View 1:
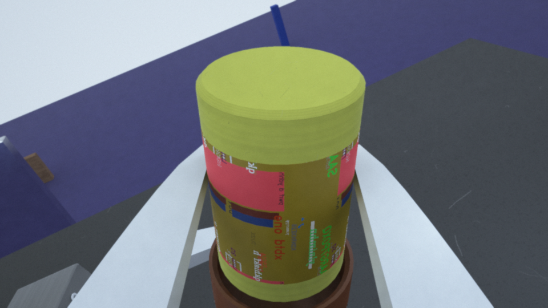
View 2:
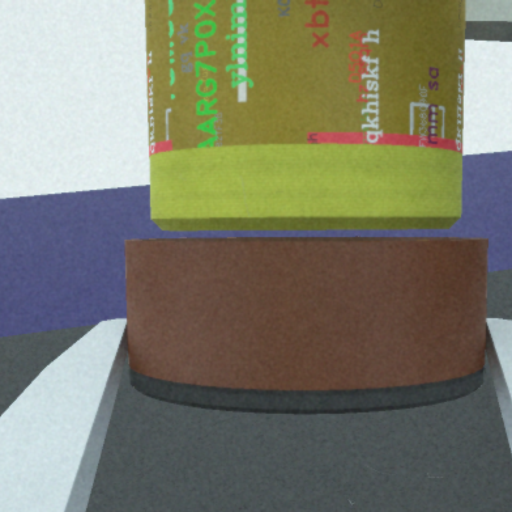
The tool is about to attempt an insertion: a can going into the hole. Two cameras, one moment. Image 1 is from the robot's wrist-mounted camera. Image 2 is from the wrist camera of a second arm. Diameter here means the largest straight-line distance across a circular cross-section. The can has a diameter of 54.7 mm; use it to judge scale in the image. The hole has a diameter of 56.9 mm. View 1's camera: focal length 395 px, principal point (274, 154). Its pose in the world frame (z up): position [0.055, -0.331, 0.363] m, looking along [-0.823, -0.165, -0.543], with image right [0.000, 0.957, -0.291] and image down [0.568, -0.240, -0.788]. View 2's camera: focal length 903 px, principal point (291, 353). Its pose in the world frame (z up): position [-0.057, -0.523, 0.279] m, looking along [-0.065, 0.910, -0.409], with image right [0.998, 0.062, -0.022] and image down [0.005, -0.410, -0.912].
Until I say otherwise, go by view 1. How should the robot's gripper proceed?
It's lined up and straight, so push it straight in.
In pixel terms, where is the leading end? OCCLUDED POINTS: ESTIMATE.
(280, 250)
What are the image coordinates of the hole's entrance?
(280, 253)
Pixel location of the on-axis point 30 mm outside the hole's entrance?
(280, 202)
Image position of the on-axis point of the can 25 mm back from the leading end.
(280, 208)
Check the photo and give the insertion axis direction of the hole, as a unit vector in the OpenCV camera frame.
[0.01, 0.82, 0.57]
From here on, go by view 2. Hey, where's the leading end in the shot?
(305, 229)
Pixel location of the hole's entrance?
(305, 238)
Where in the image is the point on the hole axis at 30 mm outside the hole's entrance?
(305, 65)
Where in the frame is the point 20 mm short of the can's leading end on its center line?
(305, 114)
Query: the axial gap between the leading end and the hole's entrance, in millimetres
1.6
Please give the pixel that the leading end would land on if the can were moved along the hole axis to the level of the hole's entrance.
(305, 238)
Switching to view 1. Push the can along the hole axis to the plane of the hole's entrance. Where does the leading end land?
(280, 253)
